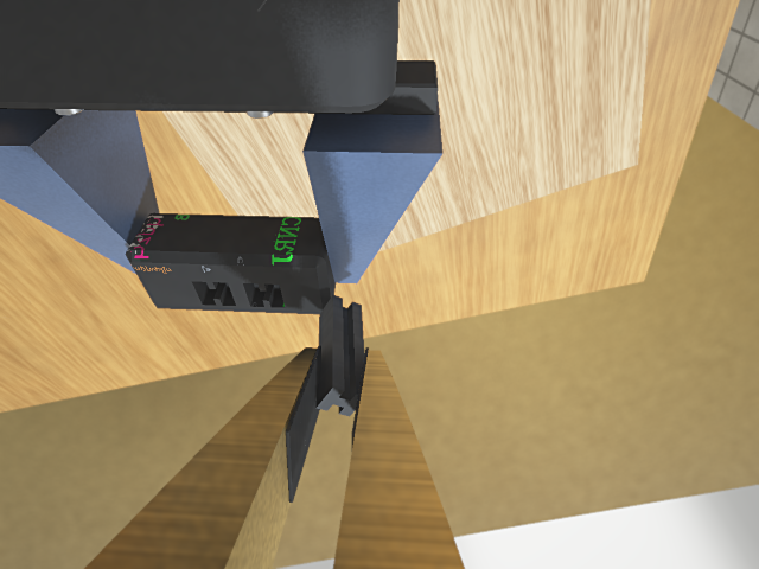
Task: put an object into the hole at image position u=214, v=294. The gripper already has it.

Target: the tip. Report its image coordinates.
(340, 309)
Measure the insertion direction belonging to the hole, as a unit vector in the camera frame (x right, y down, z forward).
[0.06, -0.73, 0.68]
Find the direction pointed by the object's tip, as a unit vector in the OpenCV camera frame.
[-0.06, -0.65, 0.75]
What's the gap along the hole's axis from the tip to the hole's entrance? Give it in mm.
1.0 mm
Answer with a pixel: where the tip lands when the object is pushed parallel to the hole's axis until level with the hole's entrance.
(340, 306)
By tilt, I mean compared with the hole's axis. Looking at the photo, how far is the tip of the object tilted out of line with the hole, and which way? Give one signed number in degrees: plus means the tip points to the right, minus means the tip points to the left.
-5°
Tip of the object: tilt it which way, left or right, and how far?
5° to the right
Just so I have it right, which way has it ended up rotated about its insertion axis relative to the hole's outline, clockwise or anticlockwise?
Clockwise
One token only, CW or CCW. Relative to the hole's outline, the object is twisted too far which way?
CW
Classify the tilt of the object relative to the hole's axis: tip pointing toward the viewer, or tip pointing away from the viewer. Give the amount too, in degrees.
away, 8°
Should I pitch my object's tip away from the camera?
No.
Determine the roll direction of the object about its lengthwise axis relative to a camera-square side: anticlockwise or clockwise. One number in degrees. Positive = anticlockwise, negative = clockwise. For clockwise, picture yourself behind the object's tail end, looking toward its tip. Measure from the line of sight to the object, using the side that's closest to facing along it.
-27
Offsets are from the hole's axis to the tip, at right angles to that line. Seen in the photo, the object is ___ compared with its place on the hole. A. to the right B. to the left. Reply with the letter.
A
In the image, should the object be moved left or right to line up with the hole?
Left
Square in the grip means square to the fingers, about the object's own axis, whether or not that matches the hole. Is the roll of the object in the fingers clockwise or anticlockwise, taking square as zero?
clockwise
